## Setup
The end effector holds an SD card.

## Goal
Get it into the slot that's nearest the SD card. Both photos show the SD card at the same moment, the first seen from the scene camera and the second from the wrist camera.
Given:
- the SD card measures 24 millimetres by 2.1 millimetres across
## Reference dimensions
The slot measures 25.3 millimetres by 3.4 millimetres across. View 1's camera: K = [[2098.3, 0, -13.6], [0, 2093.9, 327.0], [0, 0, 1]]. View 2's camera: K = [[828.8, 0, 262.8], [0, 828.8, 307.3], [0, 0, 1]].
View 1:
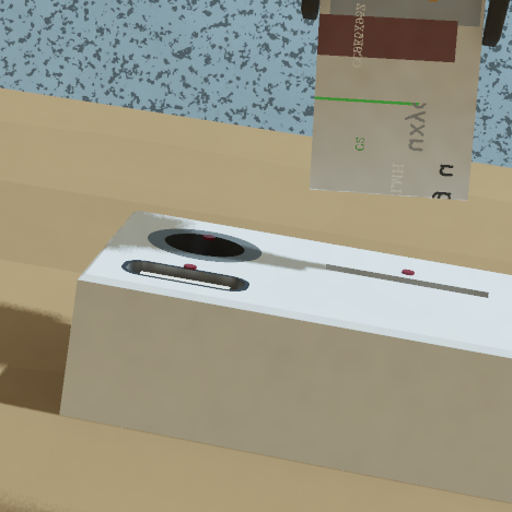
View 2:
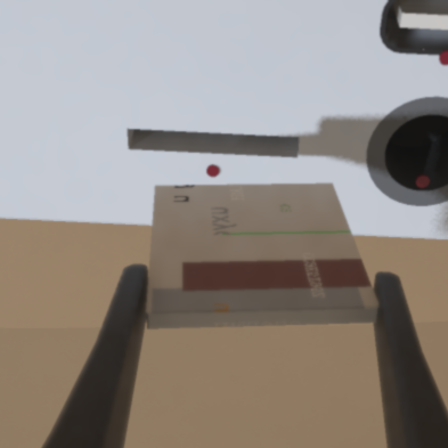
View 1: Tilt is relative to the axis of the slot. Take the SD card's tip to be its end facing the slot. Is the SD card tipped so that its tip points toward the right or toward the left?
Its tip points toward the right.

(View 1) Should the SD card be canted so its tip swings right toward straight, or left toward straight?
Left

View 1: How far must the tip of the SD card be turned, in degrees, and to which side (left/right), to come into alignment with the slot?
5 degrees, left

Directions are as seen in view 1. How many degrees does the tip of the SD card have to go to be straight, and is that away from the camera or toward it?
7°, toward the camera

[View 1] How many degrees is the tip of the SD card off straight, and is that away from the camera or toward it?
7°, away from the camera

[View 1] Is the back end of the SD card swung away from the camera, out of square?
No

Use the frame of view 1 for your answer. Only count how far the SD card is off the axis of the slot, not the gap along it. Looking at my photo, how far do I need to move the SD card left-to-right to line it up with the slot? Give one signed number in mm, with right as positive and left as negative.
+5.1 mm

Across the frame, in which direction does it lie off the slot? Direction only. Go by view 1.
left

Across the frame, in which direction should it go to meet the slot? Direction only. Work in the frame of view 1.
right
